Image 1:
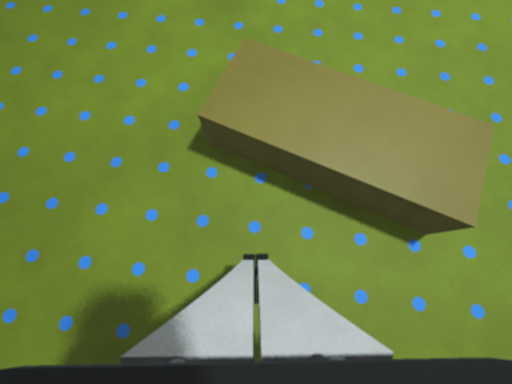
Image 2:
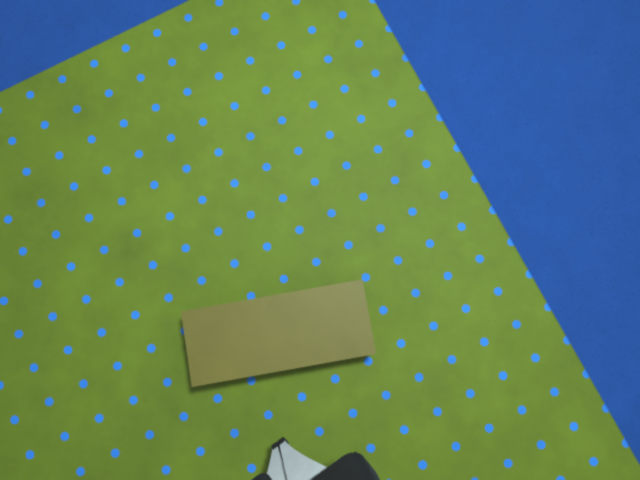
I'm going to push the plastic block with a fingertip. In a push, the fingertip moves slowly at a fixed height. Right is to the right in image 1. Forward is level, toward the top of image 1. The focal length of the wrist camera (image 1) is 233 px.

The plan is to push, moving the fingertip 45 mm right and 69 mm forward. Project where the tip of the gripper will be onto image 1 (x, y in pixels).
(331, 140)

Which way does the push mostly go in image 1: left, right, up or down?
up

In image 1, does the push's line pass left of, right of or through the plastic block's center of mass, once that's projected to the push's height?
Through it

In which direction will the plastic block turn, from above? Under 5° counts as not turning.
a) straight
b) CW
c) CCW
a

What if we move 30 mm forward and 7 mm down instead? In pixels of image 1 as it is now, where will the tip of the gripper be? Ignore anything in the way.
(255, 207)

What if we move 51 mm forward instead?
(255, 169)
